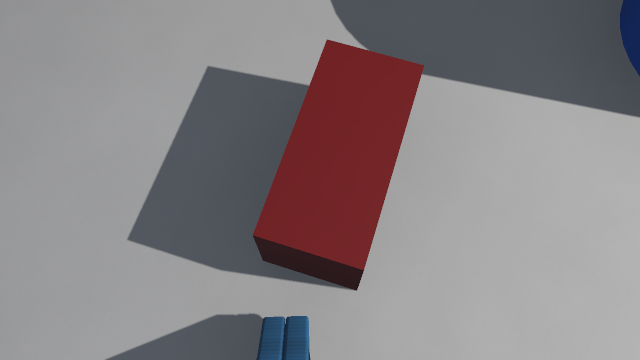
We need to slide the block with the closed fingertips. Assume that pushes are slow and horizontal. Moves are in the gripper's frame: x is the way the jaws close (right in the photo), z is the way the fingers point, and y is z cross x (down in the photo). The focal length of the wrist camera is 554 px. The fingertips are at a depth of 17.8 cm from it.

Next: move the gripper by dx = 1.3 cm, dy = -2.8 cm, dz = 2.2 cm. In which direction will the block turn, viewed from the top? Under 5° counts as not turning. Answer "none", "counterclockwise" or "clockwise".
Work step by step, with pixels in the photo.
The push goes from (286, 339) to (322, 231).
In the photo, it goes mostly up.
The center of mass is at (341, 165). Projected to the push's height, it's at (340, 175).
The push's line passes through the center of mass.
Pushing up, through the center of mass, slides it with almost no turn.
Answer: none

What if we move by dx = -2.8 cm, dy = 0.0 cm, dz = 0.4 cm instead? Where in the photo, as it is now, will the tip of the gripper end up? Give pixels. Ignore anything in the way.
(201, 334)
